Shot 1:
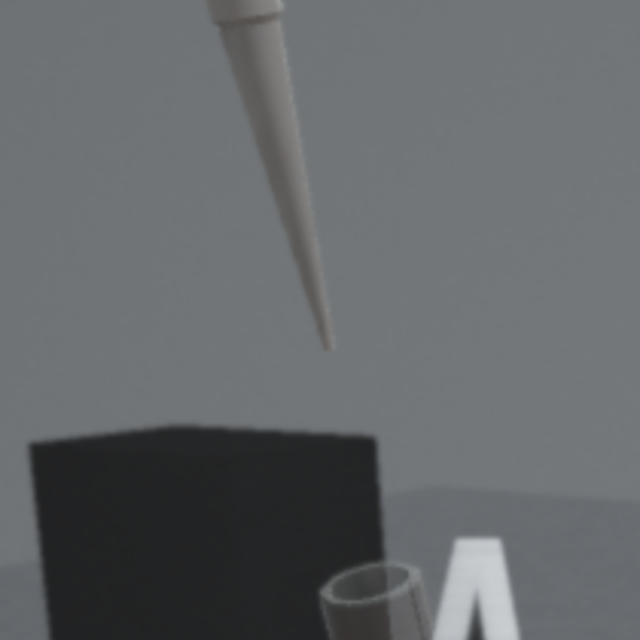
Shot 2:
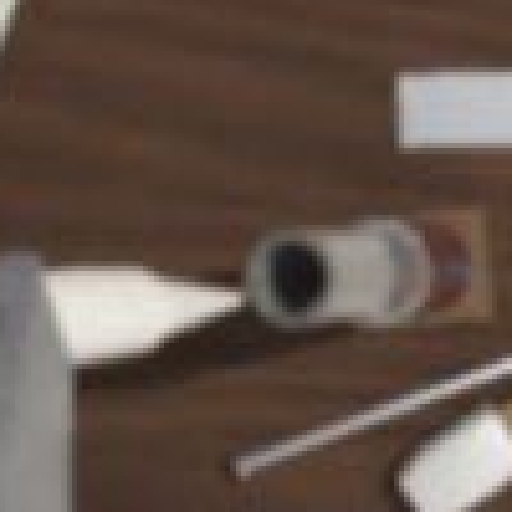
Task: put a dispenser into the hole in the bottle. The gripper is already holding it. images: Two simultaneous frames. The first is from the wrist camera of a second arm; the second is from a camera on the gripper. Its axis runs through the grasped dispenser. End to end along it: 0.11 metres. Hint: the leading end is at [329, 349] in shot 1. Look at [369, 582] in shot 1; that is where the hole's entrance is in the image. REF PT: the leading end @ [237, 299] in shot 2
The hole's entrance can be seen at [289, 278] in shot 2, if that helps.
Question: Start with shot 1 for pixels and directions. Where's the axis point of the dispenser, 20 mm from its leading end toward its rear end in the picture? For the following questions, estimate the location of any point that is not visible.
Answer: [289, 187]
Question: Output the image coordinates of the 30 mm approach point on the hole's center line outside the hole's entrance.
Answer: [314, 365]
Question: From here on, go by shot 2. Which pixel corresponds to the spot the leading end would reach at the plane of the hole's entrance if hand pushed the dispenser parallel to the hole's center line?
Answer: [299, 292]
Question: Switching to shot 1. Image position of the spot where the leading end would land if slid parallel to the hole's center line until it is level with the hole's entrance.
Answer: [386, 579]
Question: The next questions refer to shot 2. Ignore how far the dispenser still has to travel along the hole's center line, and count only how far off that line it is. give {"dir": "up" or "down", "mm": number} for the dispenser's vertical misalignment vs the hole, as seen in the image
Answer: {"dir": "down", "mm": 1.9}
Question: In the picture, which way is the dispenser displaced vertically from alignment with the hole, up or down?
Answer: Down
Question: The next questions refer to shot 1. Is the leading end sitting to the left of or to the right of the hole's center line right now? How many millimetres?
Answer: Right, 2.3 mm
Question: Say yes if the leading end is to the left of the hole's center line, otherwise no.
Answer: No
